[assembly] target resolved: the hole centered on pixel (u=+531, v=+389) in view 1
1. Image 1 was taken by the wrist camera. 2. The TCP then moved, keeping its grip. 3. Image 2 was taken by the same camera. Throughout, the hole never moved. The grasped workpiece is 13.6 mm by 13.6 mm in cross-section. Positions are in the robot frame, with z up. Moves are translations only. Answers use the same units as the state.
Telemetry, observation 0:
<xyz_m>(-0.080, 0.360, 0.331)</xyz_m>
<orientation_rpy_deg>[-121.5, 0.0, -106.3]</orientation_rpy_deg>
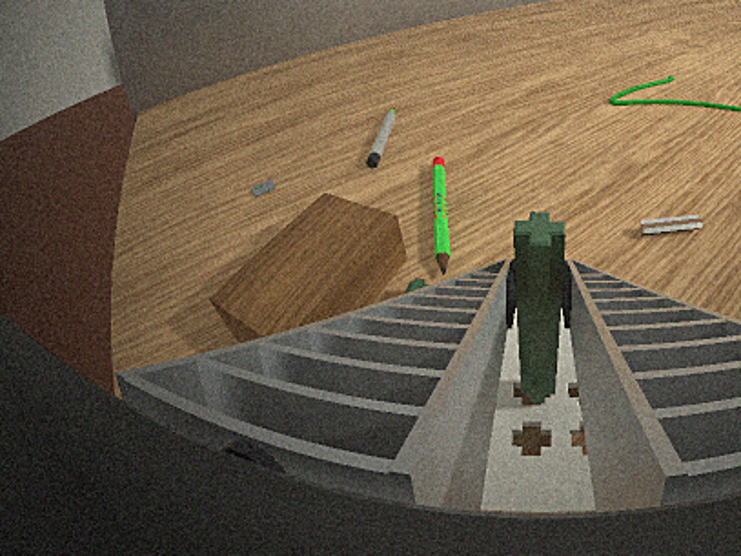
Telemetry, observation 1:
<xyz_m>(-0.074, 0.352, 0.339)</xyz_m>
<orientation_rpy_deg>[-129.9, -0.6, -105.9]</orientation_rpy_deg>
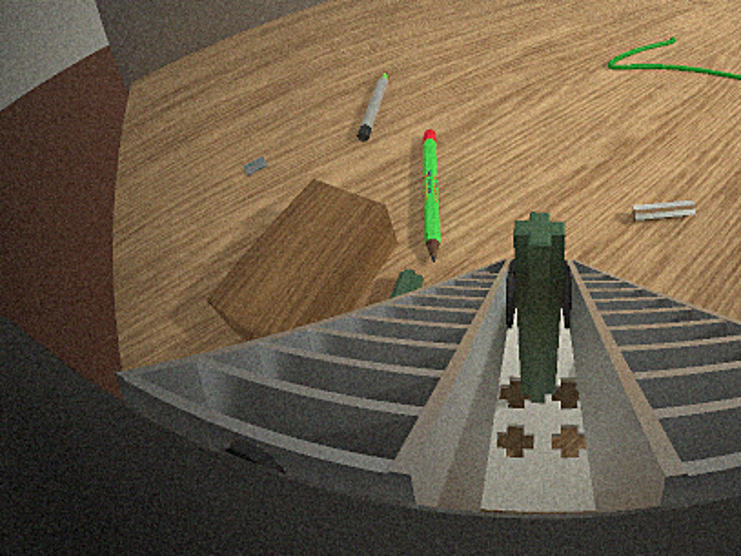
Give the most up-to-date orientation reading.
[-129.9, -0.6, -105.9]

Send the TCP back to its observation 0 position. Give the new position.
(-0.080, 0.360, 0.331)
